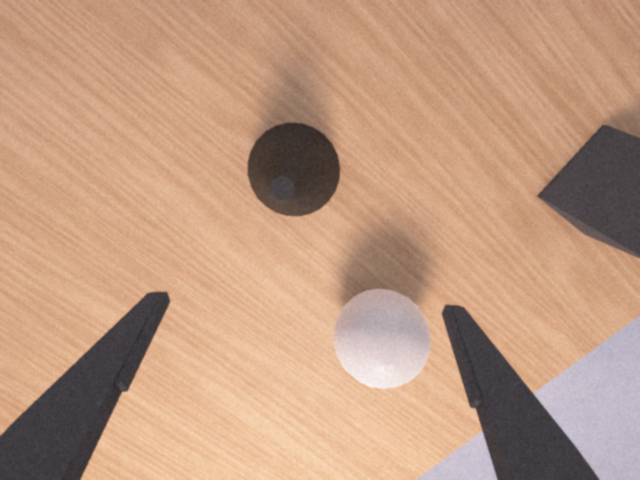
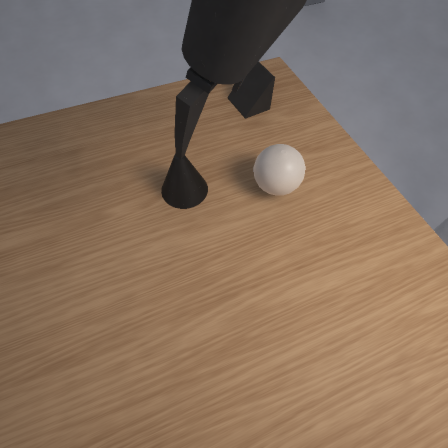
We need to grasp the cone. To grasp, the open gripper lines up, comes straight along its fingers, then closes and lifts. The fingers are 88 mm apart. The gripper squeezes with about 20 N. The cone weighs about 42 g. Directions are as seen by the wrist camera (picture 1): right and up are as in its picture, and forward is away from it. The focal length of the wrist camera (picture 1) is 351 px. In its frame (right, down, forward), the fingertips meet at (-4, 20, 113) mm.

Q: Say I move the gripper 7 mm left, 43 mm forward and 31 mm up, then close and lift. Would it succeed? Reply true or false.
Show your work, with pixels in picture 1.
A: Open fingertips: (194, 210) and (392, 219)
Their height above the table: 48 mm
Way in: clear.
Between the pads: nothing. They close 4 mm to the side of it.
Answer: false

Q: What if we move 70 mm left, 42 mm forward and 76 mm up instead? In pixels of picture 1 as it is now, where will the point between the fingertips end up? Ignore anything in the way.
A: (150, 113)

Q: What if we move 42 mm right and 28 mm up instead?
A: (437, 214)

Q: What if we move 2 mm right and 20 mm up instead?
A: (313, 240)

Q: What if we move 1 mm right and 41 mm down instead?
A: (308, 431)

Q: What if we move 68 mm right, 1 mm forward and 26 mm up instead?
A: (515, 222)

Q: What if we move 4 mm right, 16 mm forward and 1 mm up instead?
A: (319, 290)

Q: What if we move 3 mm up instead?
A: (306, 291)
